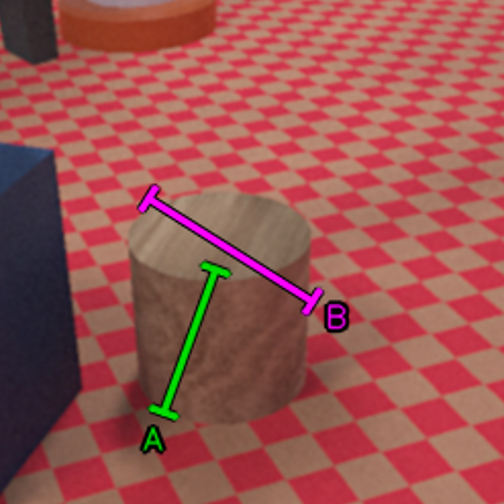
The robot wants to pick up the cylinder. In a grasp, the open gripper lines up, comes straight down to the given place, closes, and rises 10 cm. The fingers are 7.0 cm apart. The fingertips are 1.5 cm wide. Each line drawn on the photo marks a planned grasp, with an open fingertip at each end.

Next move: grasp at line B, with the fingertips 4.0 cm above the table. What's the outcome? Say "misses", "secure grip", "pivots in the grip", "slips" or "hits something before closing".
secure grip
